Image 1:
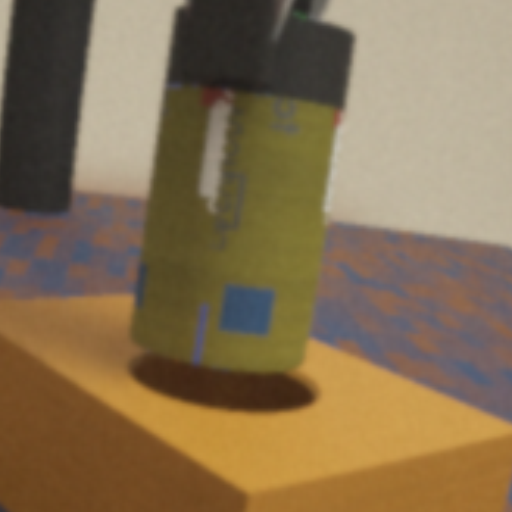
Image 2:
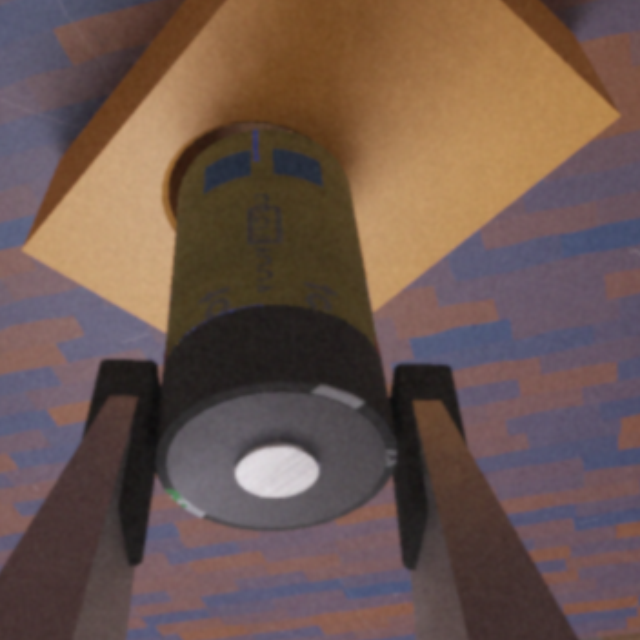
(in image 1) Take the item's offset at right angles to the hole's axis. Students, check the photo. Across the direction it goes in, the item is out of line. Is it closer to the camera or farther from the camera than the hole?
Farther

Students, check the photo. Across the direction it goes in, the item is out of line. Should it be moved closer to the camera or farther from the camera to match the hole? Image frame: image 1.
Closer

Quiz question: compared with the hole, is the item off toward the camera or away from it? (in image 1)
Away from it

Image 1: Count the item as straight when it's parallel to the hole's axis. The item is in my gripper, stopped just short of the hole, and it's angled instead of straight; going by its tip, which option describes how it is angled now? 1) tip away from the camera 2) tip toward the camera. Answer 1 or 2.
2

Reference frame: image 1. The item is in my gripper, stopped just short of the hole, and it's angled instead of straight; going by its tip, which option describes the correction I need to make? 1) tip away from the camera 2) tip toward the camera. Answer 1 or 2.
1

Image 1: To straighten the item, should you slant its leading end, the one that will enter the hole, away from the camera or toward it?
away

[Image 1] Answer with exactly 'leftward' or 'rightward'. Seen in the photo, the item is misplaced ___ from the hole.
leftward
